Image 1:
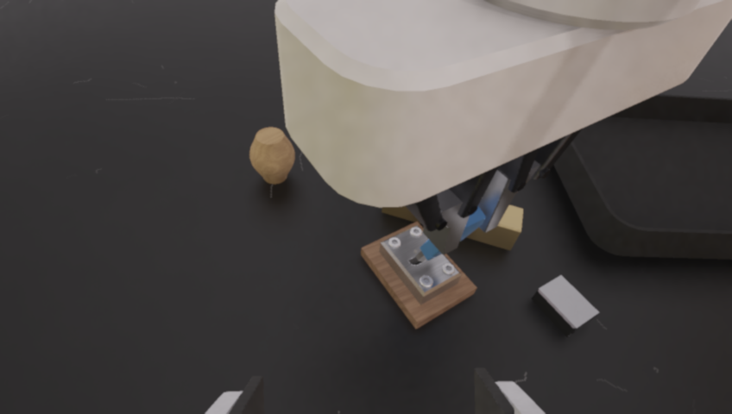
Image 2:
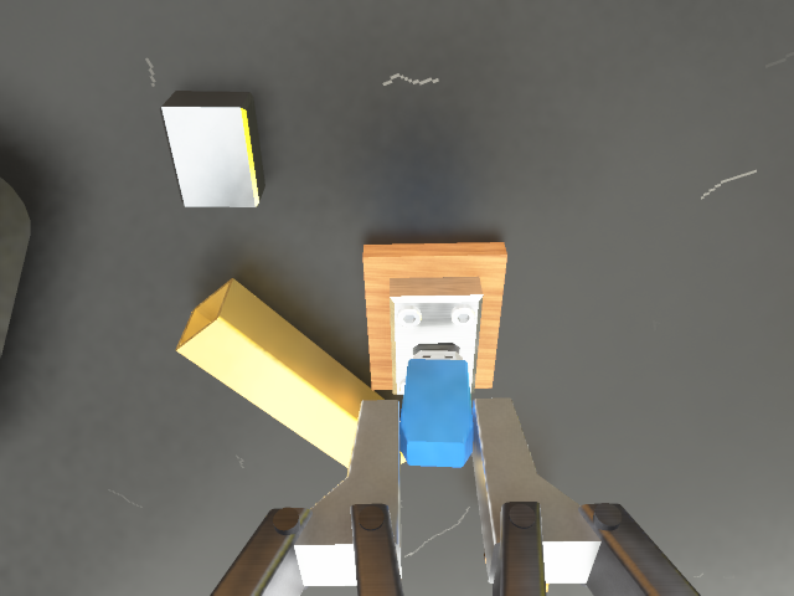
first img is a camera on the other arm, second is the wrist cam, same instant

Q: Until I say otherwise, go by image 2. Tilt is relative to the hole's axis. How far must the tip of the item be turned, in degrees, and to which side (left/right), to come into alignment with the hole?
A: 3 degrees, left
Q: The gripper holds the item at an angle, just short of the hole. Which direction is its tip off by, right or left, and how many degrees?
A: Right, 3 degrees
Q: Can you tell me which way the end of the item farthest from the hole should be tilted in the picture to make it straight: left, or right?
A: Right
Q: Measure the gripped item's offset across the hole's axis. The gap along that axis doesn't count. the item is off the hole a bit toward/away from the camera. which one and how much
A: toward, 3.4 mm
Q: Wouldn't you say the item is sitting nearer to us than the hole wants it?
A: Yes
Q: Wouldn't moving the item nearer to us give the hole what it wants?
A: No
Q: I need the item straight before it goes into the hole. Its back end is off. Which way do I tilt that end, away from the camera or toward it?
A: Away from the camera.
